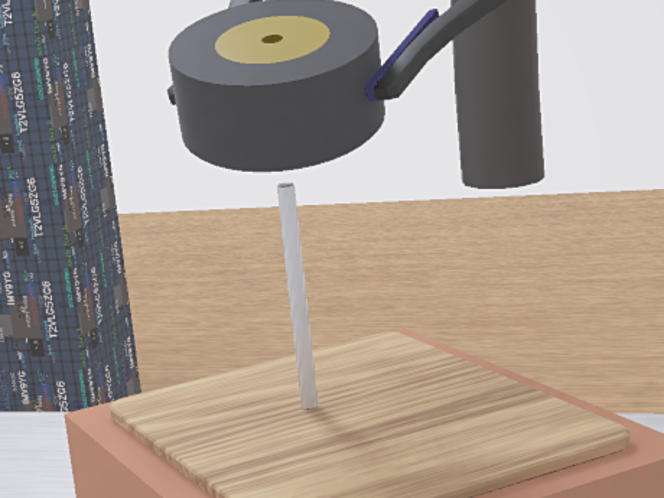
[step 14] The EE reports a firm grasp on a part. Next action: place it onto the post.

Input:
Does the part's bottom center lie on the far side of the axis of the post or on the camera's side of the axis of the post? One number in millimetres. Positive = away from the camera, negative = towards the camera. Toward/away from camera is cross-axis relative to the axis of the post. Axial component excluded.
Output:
-0.8
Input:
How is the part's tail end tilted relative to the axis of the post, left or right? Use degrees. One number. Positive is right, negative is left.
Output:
-1
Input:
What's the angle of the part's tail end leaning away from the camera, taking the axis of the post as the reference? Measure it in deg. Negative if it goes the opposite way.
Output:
-18
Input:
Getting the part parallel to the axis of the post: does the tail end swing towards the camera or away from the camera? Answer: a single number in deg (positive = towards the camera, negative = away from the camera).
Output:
-18
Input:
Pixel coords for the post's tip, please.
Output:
[285, 183]
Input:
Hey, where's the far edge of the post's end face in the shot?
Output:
[285, 182]
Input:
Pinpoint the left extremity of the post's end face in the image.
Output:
[276, 184]
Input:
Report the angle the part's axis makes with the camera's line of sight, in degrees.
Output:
63°
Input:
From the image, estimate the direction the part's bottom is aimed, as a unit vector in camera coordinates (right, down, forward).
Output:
[0.13, 0.86, 0.49]
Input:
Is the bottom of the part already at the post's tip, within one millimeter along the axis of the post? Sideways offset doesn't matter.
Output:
No
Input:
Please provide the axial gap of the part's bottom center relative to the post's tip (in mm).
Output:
14.5 mm
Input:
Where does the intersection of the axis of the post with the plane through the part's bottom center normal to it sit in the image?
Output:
[278, 124]
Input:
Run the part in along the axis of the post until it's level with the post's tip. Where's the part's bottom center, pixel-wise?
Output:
[289, 184]
